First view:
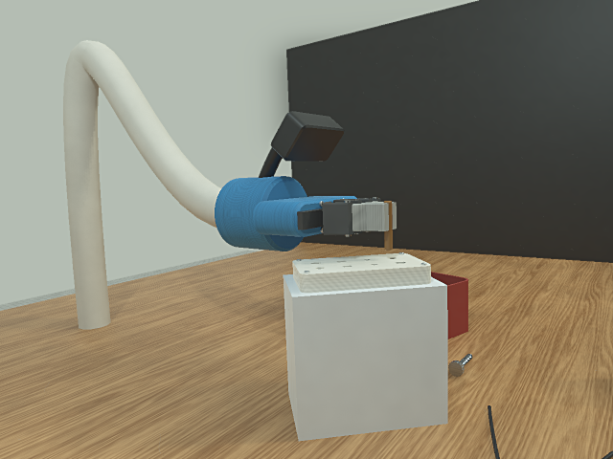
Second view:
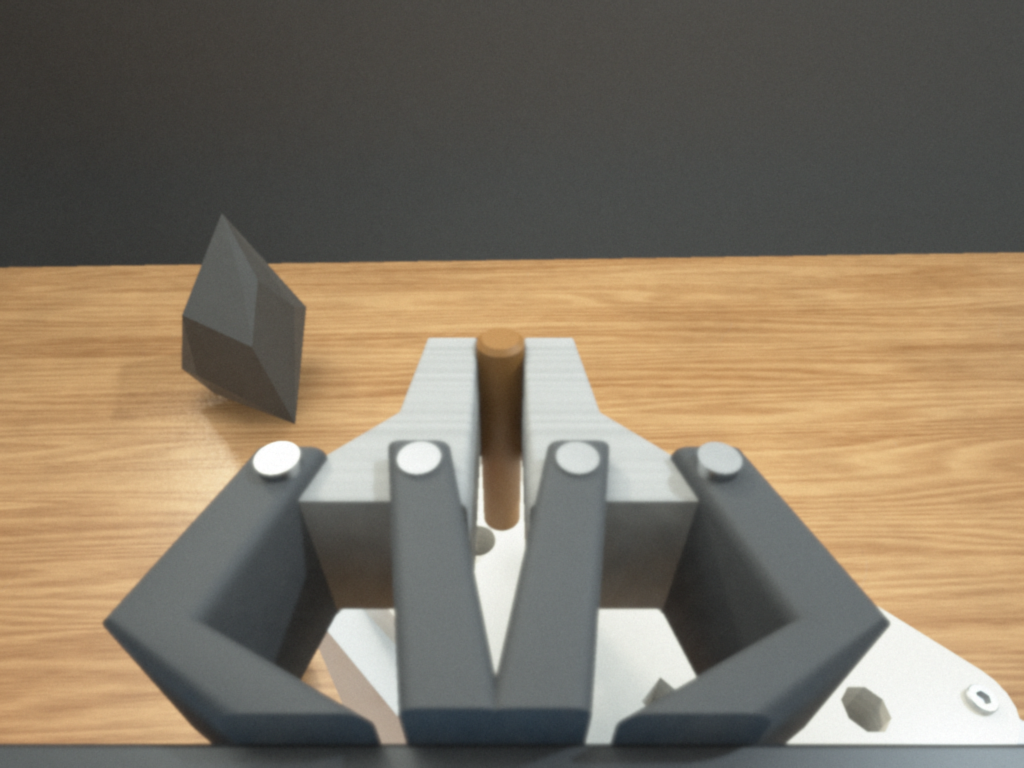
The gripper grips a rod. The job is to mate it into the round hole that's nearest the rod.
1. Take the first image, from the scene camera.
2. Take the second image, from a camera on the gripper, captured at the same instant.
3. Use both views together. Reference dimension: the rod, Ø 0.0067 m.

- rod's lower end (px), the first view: (388, 249)
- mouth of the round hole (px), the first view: (392, 258)
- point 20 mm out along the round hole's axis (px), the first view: (391, 234)
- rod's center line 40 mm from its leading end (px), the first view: (387, 201)
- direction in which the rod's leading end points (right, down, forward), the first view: [0.04, 0.99, 0.12]
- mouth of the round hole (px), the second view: (477, 540)
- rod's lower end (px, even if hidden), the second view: (501, 518)
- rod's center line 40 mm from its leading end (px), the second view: (500, 340)
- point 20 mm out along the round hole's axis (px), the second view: (474, 470)
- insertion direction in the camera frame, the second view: [0.00, 0.76, 0.65]
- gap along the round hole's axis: 7.7 mm
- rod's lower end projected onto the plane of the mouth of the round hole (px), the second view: (502, 543)
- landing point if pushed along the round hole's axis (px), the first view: (388, 259)
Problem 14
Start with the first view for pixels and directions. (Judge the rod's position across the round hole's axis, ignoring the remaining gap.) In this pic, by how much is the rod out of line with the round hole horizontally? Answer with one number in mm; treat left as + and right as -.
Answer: +2.8 mm
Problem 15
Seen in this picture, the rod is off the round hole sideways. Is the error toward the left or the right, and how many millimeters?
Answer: Toward the left, 2.8 mm
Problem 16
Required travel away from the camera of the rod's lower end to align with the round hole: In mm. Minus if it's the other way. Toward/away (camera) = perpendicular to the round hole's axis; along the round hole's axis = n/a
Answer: 3.8
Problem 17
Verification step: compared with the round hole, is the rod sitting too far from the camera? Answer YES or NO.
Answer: NO
